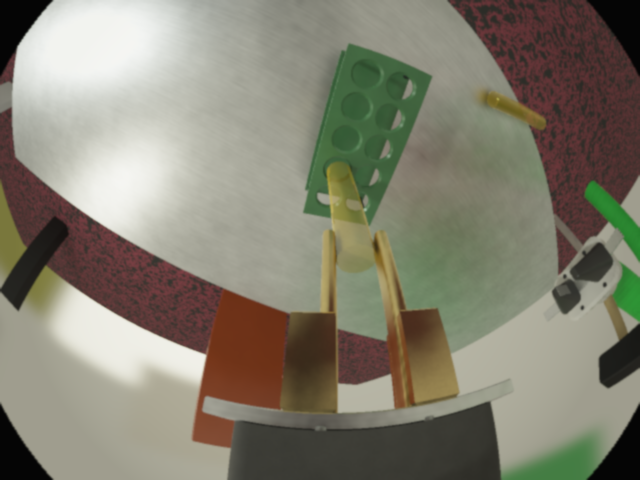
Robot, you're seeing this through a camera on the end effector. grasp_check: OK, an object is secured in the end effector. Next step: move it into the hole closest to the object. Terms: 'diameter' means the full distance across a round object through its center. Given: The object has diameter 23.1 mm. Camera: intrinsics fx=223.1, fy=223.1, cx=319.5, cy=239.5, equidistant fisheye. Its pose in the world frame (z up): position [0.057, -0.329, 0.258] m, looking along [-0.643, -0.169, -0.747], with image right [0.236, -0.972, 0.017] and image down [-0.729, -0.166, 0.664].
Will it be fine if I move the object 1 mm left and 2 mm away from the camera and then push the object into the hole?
Not yet. That move goes the wrong way. Move the object 1 mm left and 2 mm toward the camera. Then push it straight in.
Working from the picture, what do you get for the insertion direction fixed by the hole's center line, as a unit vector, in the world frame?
[0.00, 0.00, -1.00]
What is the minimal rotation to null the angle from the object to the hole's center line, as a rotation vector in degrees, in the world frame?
[0, 0, 0]
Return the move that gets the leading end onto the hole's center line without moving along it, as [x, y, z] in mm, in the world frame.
[1.5, 1.5, 0.0]
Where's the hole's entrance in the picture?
(337, 169)
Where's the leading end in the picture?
(338, 171)
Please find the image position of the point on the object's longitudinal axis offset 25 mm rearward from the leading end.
(341, 183)
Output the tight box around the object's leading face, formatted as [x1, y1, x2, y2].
[328, 162, 349, 181]
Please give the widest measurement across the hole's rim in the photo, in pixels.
25 px
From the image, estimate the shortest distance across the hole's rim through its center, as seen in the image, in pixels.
23 px
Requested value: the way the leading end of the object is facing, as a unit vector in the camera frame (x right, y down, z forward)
[-0.02, -0.66, 0.75]
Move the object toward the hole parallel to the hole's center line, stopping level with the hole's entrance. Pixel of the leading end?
(338, 171)
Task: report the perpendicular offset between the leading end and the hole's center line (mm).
2 mm
